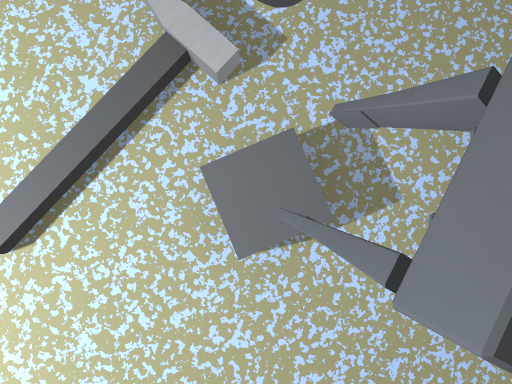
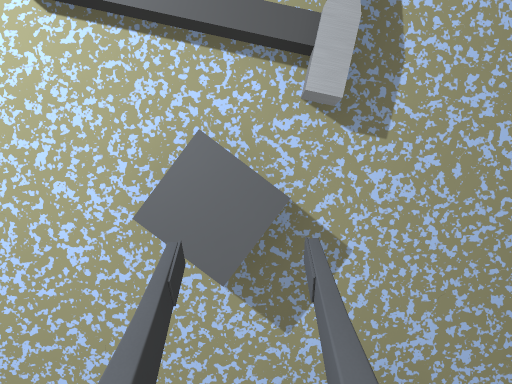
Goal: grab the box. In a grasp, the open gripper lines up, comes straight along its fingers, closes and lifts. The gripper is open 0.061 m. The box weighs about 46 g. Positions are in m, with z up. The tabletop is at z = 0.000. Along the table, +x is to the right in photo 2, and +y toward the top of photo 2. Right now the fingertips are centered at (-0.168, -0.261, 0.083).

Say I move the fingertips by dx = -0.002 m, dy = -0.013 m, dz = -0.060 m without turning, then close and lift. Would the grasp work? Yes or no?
No
